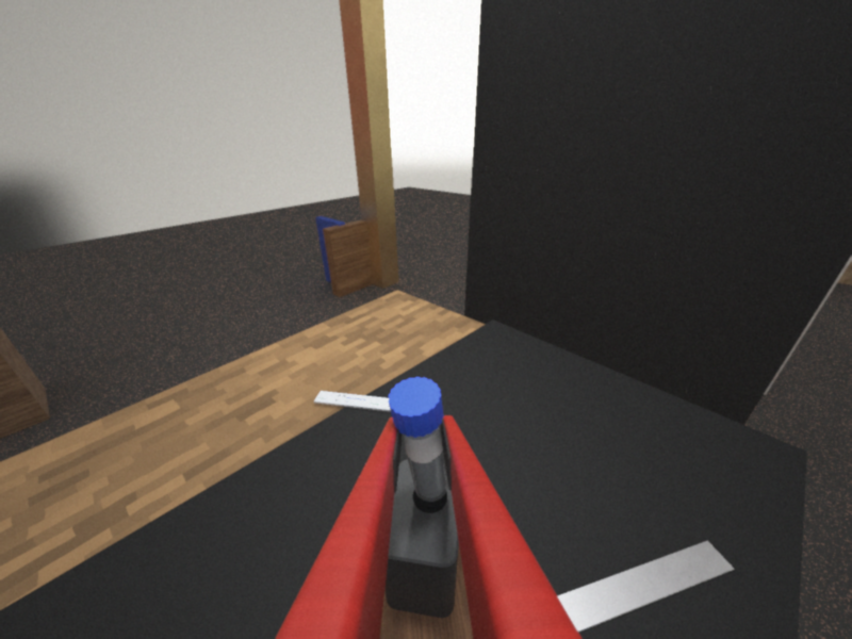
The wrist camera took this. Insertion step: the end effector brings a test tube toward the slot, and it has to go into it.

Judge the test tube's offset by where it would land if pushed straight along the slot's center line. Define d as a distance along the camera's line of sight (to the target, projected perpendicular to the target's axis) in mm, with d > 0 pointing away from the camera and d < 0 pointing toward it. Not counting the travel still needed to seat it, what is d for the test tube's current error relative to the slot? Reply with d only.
1.8
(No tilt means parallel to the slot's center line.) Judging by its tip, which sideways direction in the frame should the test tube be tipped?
Left
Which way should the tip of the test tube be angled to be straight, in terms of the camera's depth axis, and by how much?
Toward the camera, 3°
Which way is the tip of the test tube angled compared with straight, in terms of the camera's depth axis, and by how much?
Away from the camera, 3°
